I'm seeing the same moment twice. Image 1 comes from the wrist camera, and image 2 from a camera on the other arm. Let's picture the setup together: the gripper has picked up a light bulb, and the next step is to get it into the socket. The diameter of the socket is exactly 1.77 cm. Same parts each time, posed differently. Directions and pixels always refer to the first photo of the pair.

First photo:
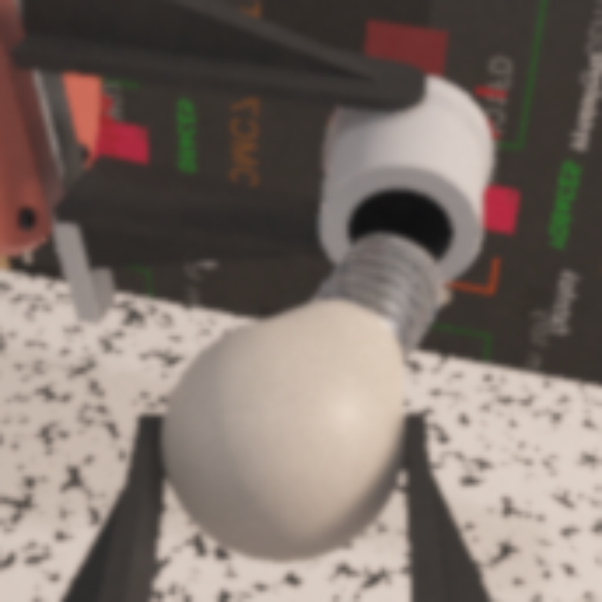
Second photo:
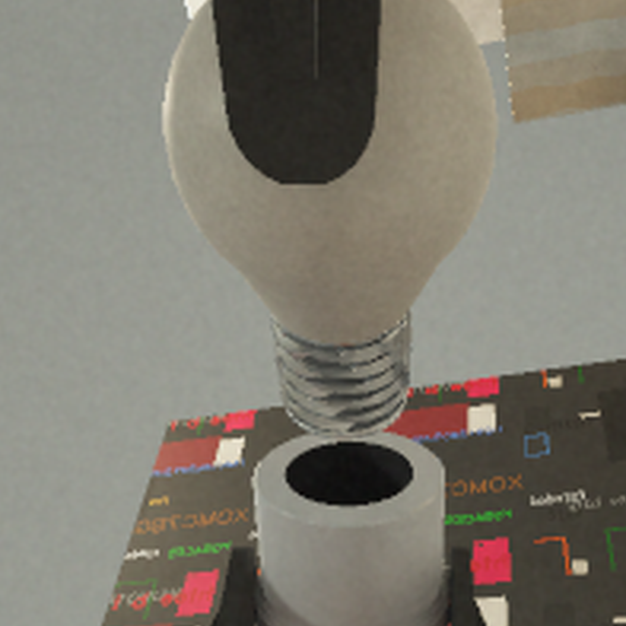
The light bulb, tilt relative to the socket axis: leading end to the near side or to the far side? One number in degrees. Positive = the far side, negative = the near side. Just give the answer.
-2

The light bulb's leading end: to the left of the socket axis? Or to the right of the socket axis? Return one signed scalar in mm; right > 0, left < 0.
0.0

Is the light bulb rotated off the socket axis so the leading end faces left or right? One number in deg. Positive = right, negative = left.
+20

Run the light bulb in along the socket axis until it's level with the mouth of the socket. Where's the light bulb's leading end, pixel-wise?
(400, 231)

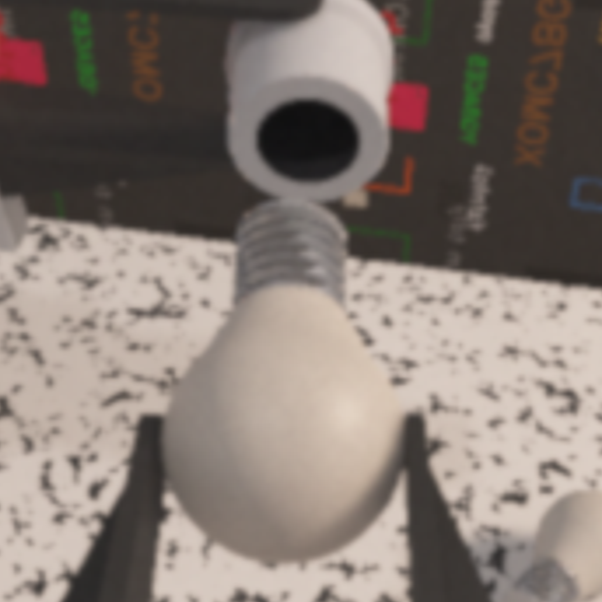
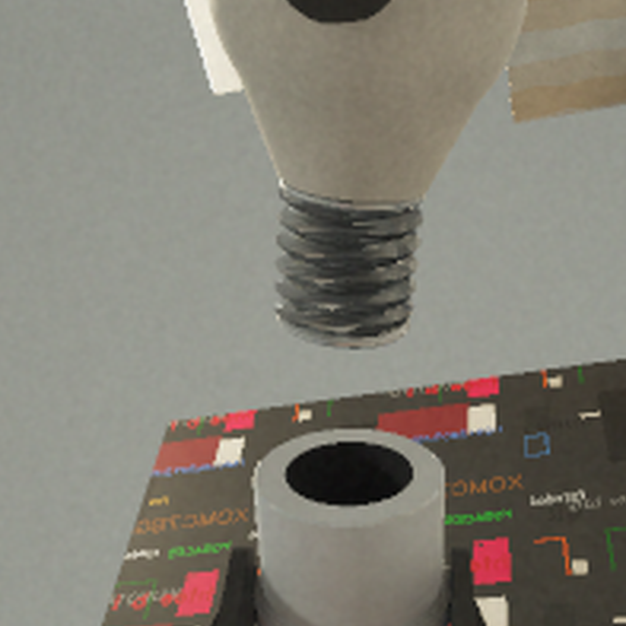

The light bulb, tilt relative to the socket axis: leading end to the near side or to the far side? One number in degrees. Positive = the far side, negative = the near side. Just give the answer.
-6

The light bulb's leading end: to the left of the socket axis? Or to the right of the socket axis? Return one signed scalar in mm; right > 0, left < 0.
-2.3

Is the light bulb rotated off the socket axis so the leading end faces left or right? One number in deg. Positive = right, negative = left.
0

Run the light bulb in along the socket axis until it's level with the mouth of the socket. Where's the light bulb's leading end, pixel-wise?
(294, 142)
